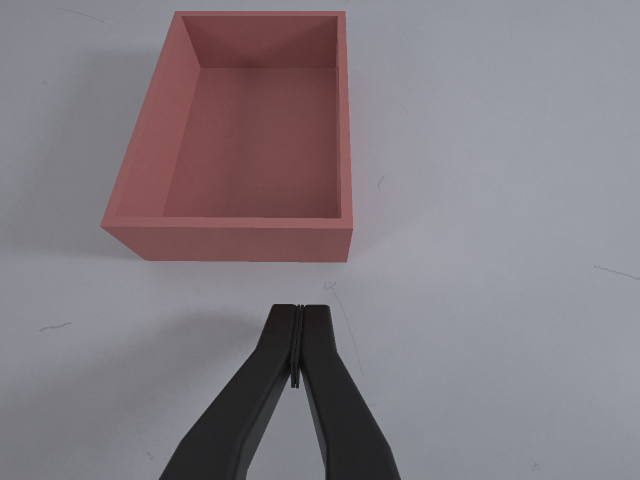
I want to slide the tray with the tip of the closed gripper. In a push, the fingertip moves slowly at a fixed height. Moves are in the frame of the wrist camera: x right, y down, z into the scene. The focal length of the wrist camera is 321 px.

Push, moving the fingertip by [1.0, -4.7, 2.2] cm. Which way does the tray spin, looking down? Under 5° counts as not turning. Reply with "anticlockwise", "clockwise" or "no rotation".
anticlockwise

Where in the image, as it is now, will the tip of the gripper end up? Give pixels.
[327, 195]

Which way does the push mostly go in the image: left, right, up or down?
up
